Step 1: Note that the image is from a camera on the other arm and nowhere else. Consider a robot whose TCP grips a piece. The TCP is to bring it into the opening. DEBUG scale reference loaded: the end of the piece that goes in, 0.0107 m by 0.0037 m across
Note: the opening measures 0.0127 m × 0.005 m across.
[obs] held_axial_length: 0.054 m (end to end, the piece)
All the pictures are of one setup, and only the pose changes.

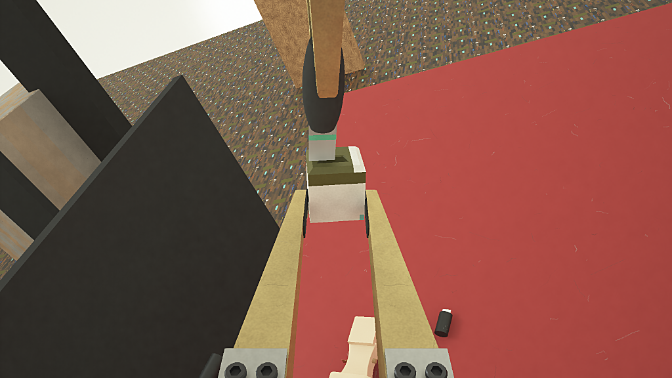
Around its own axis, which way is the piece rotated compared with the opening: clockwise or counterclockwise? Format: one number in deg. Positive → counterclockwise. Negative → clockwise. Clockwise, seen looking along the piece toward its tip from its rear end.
0
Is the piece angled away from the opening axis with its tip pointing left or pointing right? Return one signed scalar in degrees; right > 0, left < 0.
-2
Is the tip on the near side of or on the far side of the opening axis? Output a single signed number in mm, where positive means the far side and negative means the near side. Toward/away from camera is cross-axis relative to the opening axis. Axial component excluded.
0
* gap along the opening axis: 1 mm

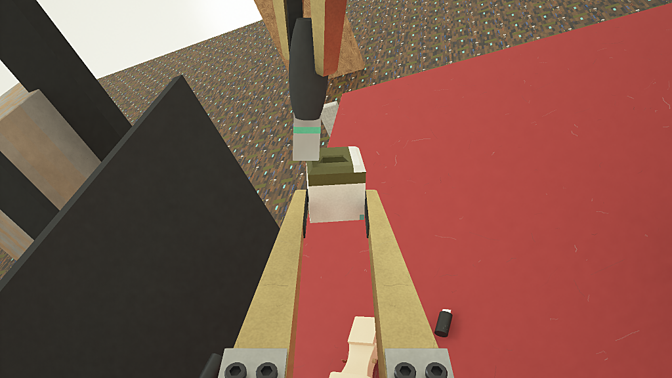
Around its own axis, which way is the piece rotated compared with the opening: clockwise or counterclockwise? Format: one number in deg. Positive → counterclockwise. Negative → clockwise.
3
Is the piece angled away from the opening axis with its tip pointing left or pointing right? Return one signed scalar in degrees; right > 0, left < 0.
-4
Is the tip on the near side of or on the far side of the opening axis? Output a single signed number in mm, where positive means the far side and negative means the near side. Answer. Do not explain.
-2
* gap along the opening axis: 1 mm

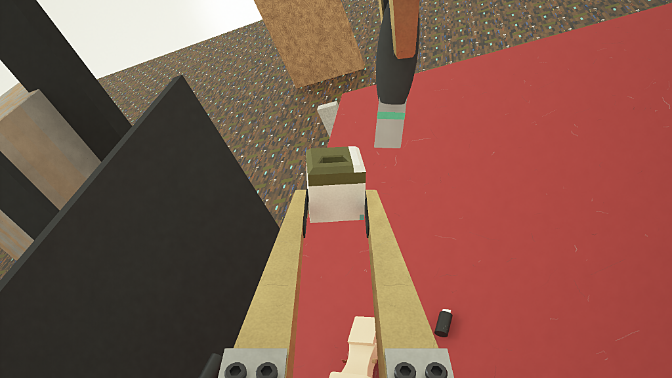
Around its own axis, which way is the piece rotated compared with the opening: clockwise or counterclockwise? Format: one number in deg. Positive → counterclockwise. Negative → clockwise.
0
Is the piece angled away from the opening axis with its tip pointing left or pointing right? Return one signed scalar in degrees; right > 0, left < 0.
-4
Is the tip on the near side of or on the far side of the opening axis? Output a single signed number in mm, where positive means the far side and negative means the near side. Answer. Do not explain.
-3
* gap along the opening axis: 8 mm

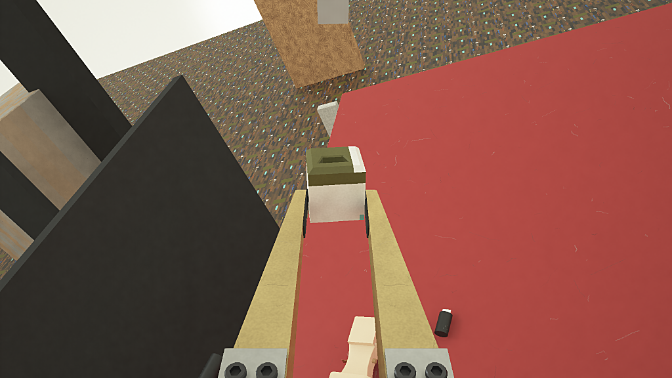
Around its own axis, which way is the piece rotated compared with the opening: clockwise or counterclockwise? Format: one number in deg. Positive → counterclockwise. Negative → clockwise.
0
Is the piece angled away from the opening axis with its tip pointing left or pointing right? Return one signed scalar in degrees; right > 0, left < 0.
0
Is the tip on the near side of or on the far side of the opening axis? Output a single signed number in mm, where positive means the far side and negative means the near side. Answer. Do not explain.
0
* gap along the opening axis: 55 mm

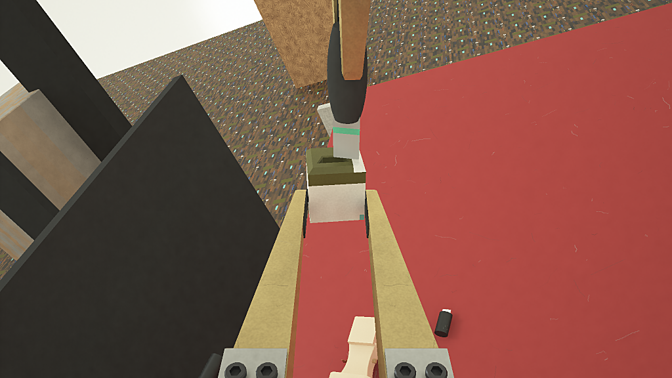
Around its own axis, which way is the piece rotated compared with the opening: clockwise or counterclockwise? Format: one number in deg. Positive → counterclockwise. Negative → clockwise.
-17
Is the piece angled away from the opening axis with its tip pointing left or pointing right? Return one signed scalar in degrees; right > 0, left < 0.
0
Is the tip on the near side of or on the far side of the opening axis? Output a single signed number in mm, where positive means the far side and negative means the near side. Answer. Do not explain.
1
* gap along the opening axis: 1 mm

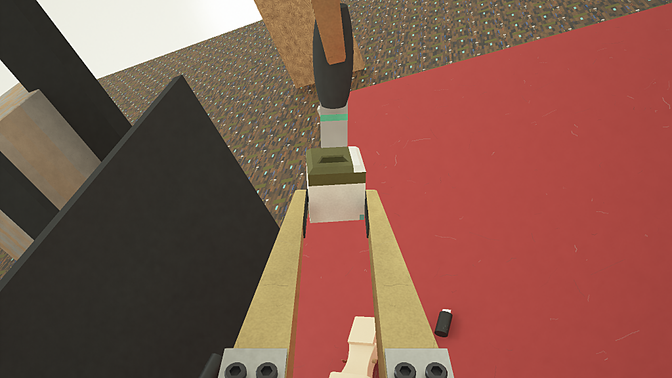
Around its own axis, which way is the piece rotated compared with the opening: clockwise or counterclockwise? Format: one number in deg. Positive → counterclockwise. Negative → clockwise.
0
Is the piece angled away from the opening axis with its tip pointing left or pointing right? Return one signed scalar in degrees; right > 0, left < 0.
0
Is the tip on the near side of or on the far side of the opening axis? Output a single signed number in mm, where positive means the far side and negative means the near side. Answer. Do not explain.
0
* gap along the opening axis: 6 mm

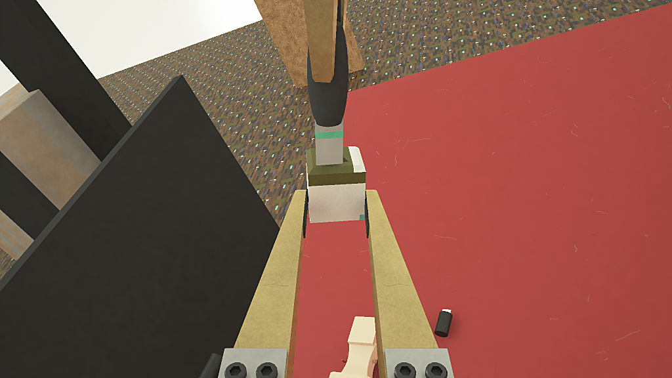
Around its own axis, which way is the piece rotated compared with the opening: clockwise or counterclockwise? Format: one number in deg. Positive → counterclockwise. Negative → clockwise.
2
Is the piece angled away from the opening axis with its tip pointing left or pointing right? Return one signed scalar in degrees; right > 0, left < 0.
0
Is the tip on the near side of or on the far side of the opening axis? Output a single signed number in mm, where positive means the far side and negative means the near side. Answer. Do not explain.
-6
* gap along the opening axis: 2 mm

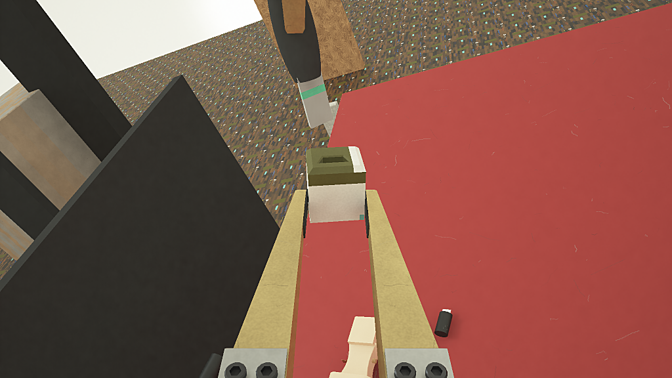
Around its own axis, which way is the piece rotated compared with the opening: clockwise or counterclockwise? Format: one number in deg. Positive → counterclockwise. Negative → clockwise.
31
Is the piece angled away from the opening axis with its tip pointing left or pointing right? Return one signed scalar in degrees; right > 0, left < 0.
13
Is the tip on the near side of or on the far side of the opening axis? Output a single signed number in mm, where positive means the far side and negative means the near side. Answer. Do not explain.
-2
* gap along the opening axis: 17 mm
